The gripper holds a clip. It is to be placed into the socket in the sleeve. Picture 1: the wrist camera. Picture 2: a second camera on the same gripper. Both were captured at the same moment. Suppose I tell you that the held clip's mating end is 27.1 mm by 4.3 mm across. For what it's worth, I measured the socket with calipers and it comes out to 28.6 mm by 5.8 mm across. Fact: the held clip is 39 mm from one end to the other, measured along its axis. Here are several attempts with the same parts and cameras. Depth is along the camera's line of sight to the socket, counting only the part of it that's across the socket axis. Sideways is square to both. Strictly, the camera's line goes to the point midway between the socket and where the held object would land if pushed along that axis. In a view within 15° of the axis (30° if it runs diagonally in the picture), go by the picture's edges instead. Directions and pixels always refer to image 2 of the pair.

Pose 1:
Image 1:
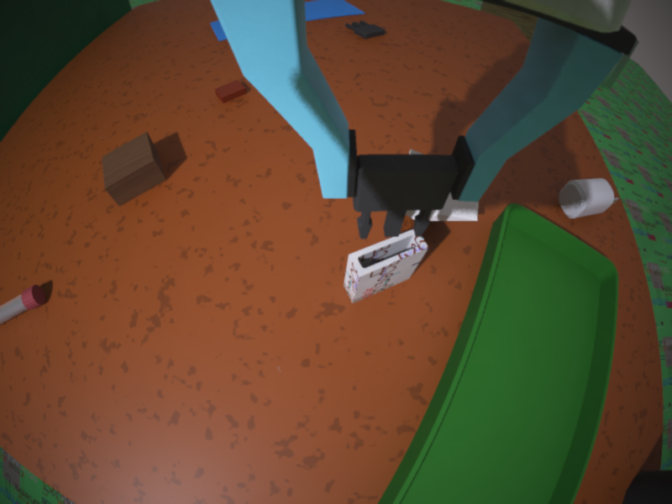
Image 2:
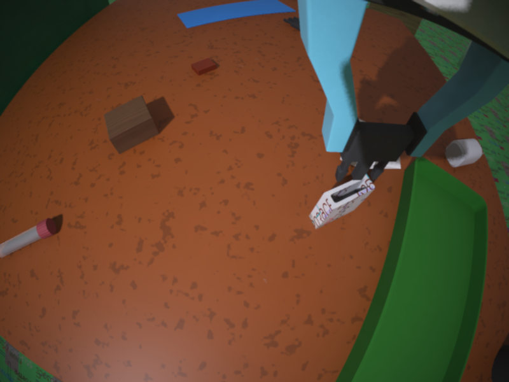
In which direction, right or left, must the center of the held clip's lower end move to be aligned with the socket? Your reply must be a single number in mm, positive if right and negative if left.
2.4
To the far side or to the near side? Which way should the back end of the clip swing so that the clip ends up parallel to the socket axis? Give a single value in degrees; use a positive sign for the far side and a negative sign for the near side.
0
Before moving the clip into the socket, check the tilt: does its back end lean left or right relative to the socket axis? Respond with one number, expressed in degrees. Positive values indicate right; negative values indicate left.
-3
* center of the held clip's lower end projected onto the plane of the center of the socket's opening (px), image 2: (348, 187)
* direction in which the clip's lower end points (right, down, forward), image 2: [0.00, 0.49, 0.87]
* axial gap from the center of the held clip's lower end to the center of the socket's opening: 12.4 mm

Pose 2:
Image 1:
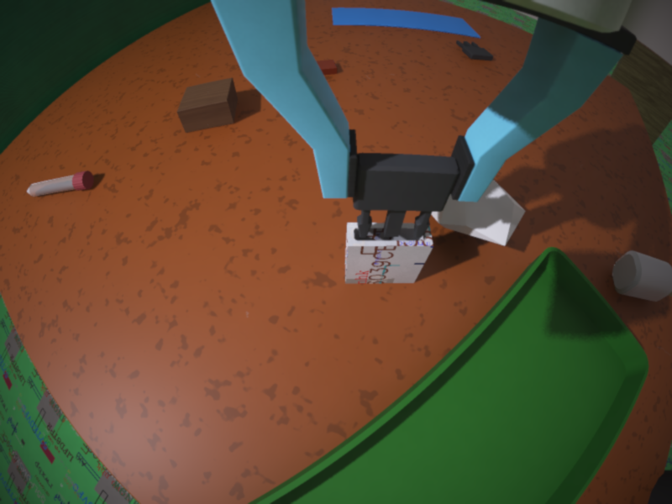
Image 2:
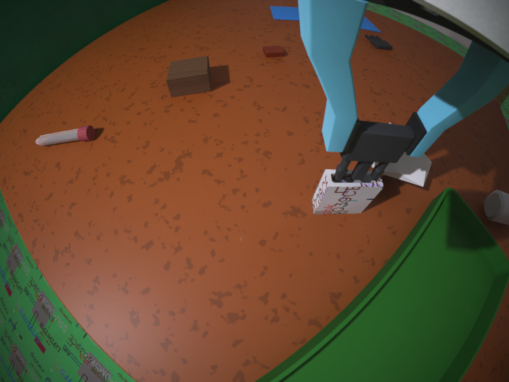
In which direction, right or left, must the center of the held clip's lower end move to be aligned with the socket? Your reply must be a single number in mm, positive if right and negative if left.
0.0
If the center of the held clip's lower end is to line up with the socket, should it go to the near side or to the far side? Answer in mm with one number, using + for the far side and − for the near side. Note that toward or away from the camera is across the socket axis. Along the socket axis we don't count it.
0.0
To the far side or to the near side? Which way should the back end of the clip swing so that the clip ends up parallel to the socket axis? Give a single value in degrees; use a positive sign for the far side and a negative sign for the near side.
0
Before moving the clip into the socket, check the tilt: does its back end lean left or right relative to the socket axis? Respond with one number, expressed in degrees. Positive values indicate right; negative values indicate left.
0
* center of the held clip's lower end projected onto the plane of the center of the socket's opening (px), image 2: (355, 178)
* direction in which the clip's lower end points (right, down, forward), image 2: [0.00, 0.49, 0.87]
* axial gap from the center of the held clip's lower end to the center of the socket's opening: 1.0 mm

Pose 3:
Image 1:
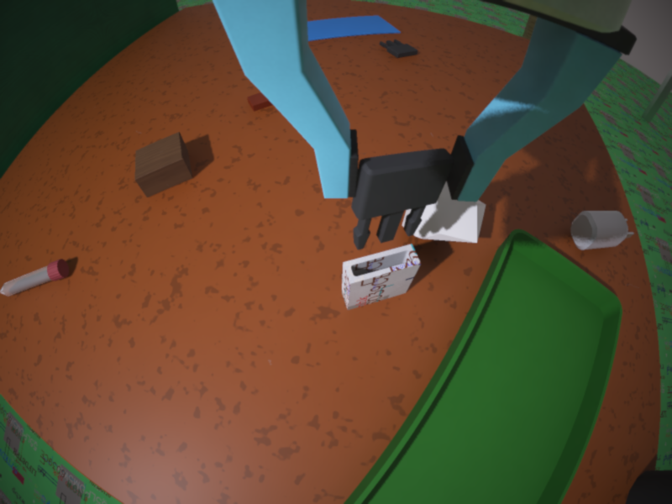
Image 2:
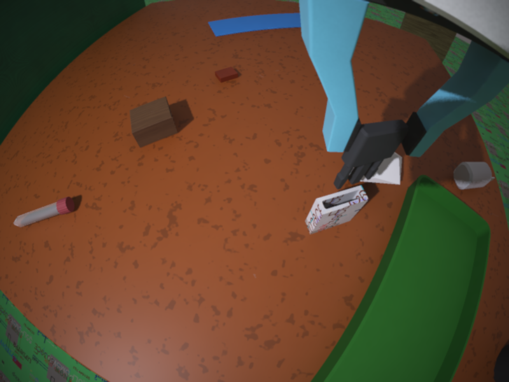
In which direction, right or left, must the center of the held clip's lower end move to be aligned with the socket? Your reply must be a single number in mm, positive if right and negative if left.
1.3
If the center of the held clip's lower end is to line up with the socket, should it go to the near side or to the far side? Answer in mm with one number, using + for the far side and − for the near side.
1.8
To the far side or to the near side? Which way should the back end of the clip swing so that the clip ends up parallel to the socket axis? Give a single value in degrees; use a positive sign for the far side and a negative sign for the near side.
-7
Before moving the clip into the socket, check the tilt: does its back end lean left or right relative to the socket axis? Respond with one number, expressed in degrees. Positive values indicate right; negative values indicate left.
0
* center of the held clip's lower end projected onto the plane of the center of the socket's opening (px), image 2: (340, 199)
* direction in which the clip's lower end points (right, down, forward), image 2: [-0.09, 0.56, 0.82]
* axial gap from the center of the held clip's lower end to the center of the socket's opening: 22.0 mm

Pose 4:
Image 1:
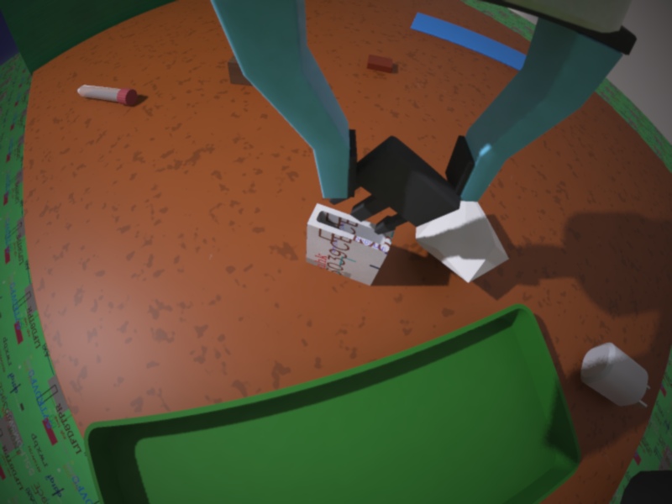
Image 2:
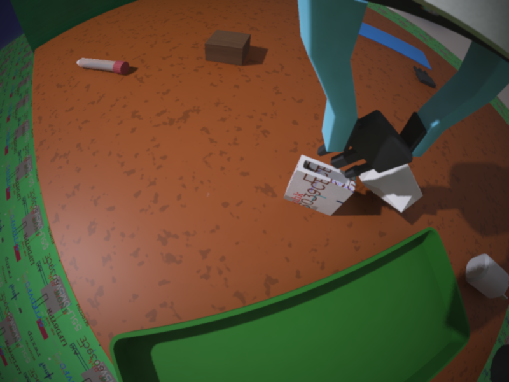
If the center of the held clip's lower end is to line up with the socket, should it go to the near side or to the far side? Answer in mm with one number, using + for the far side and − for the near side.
-2.2
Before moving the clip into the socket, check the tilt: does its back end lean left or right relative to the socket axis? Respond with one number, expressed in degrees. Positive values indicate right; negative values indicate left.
26
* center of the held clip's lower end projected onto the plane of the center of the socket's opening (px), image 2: (329, 170)
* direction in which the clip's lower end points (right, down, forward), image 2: [-0.50, 0.23, 0.84]
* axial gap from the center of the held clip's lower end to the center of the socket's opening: 6.4 mm
